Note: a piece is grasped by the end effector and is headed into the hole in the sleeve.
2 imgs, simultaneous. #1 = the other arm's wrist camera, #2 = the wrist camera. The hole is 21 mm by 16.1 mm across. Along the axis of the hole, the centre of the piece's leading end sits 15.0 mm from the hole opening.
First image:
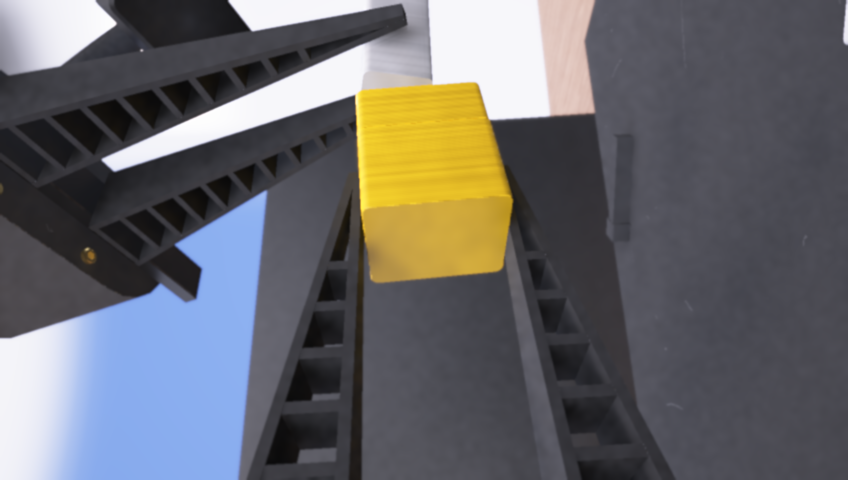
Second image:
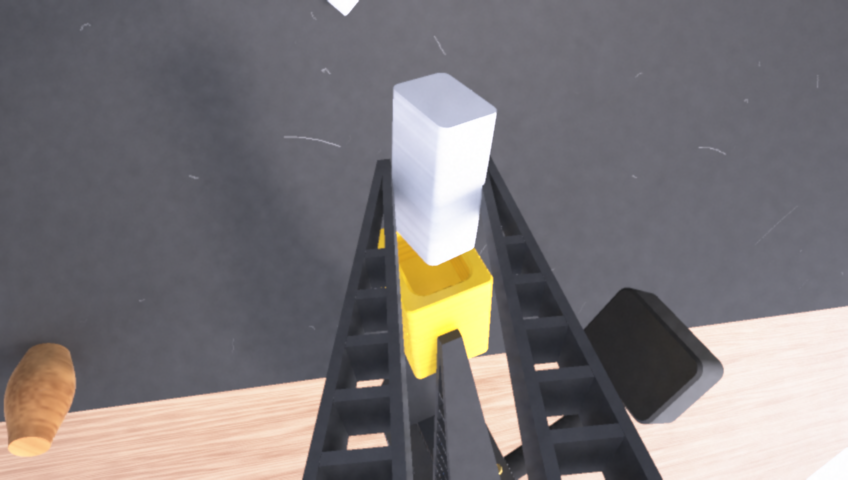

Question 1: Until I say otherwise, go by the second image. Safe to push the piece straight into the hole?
Not yet. Tilt the piece's rear end 6.7° left and 7.4° closer to the camera, pivoting on its tip. Twist it 11.4° clockwise, as seen from its rear end. Move the piece 1.0 mm left and 4.7 mm farther from the camera. Then slide it straight in.

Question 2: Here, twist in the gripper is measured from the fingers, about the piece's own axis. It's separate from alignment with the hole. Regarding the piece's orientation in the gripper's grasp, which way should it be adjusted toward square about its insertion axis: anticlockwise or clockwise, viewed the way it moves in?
Clockwise

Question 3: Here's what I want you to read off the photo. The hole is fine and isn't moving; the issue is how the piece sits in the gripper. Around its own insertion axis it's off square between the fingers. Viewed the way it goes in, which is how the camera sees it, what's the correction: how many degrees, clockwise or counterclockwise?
30.3 degrees clockwise

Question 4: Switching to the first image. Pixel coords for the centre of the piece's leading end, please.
(395, 94)

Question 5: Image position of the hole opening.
(419, 126)

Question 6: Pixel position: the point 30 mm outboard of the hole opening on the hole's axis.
(408, 59)

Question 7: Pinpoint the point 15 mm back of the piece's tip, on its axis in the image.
(395, 55)

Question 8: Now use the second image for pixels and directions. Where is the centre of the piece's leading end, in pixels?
(431, 233)

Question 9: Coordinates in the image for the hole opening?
(429, 255)

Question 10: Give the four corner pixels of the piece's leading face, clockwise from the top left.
(387, 220), (432, 202), (477, 246), (430, 267)

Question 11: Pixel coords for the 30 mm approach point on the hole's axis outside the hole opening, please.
(422, 174)

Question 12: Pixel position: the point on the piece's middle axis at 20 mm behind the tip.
(437, 165)

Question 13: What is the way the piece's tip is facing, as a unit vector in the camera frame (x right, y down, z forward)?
[-0.06, 0.72, 0.69]

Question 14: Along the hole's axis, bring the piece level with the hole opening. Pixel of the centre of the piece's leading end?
(434, 269)

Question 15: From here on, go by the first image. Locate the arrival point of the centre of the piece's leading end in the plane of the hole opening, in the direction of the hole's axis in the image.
(400, 129)
